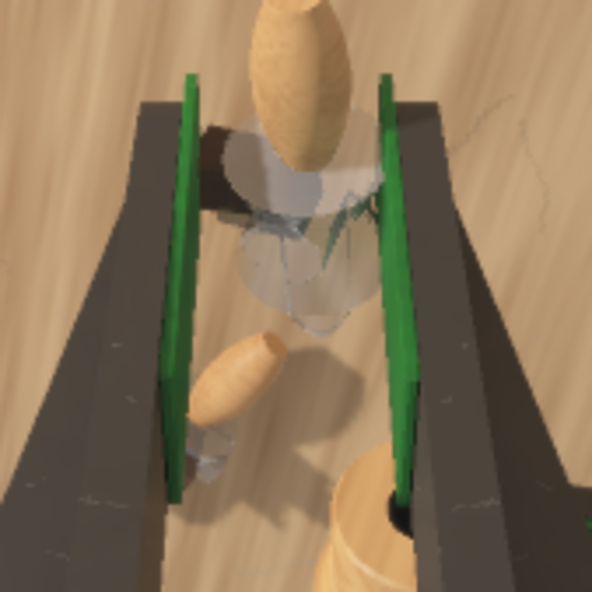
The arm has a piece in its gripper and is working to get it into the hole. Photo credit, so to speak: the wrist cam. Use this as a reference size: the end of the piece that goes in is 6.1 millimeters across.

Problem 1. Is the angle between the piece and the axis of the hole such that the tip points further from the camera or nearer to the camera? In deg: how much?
4° further
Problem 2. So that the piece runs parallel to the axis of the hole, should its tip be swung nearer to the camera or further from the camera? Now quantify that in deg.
4° nearer
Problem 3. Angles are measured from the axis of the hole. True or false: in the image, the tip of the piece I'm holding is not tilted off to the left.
True
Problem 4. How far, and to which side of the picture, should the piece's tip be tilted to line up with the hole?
3° to the left
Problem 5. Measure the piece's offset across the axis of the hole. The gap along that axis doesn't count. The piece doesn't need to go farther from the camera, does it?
No, it doesn't.
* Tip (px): [321, 324]
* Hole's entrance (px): [423, 510]
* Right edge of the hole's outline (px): [461, 512]
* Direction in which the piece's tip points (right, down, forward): [0.08, 0.75, 0.66]
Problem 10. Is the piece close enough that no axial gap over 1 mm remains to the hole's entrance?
No
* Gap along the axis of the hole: 12 mm
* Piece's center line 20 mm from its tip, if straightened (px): [324, 166]
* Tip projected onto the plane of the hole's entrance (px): [320, 404]
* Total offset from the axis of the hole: 16 mm
